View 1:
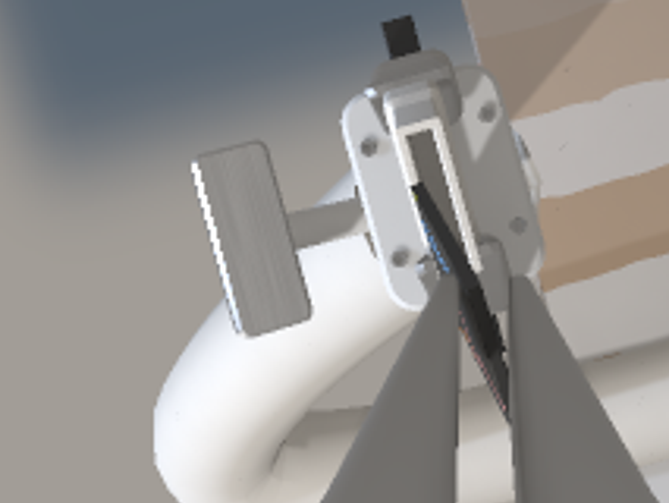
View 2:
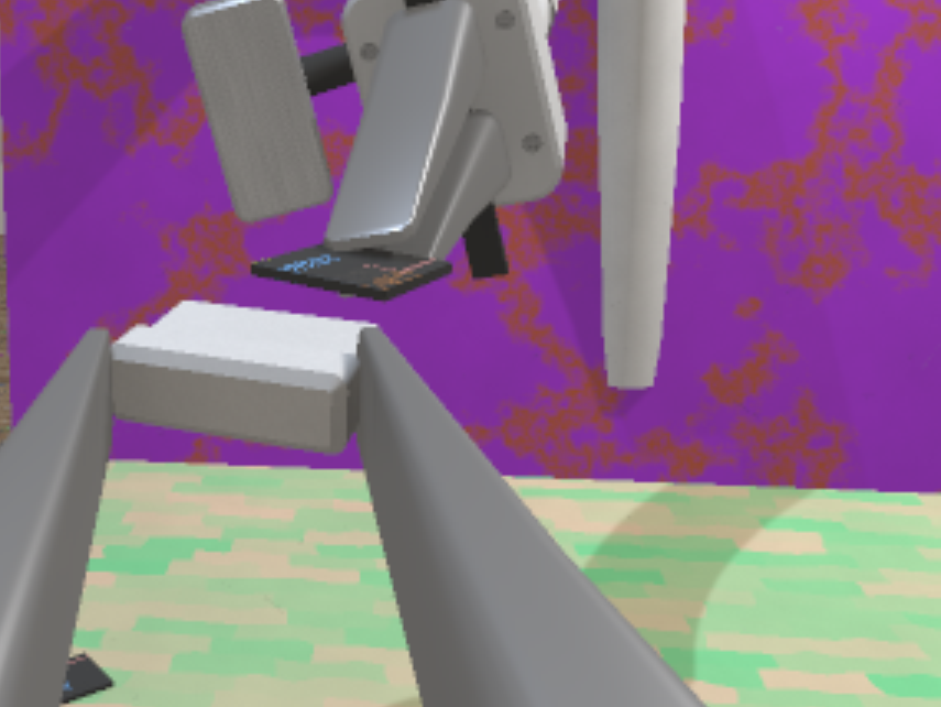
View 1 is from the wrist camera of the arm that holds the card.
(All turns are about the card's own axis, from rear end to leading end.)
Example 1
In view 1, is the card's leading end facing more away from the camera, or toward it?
Away

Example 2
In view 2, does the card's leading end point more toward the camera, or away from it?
Toward

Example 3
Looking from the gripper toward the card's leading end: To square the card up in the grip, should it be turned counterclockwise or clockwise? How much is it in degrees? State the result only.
Clockwise, 15°
